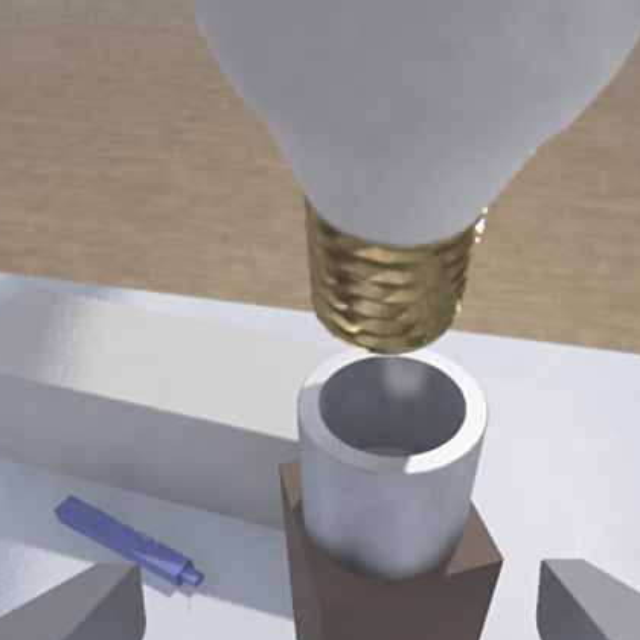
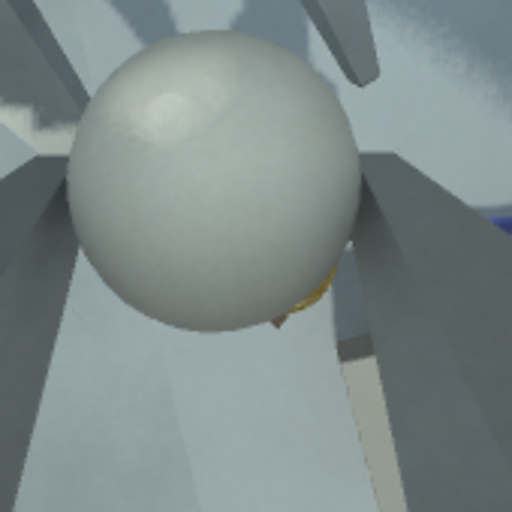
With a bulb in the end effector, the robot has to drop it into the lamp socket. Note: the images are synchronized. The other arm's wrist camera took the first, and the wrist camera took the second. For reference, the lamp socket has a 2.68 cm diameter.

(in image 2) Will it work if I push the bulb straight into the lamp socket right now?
No. Swing the bulb's back end 9° right and 14° toward the bottom of the picture, pivoting on its leading end. Shift the bulb 5.5 mm left and 5.7 mm toward the top of the picture. Then slide it straight in.
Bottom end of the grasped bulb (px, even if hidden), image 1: [385, 296]
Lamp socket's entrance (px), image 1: [392, 402]
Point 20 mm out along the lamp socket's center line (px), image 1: [399, 309]
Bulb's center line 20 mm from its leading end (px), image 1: [394, 206]
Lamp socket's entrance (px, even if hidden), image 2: [264, 229]
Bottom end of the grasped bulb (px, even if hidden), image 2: [283, 255]
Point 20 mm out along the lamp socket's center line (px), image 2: [258, 228]
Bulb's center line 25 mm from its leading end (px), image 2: [258, 224]
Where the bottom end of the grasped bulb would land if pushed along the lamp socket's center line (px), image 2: [286, 253]
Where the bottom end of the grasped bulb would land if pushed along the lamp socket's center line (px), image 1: [381, 374]
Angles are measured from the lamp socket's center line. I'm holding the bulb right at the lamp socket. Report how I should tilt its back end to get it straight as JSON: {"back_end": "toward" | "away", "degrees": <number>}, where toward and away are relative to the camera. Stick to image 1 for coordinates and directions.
{"back_end": "away", "degrees": 17}
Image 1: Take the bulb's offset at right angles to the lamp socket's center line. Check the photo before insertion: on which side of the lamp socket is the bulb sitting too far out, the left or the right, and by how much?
The left, 2.4 mm
